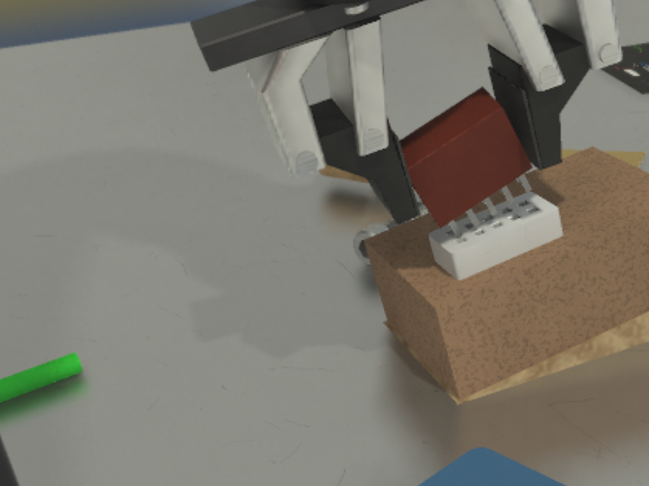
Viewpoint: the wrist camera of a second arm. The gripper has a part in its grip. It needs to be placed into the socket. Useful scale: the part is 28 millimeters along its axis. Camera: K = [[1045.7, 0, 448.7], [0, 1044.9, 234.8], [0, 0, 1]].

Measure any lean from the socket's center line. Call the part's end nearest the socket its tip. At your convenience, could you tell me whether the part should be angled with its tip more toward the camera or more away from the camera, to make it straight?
Toward
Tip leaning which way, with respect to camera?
Away from the camera.
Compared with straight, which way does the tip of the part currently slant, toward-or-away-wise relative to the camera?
Away from the camera
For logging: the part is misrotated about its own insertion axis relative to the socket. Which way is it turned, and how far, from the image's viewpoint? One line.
clockwise 7 degrees
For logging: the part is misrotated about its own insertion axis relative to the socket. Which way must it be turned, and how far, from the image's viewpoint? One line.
counterclockwise 7 degrees
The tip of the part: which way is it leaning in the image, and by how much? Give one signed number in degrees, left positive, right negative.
-13°
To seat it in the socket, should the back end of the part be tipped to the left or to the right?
right
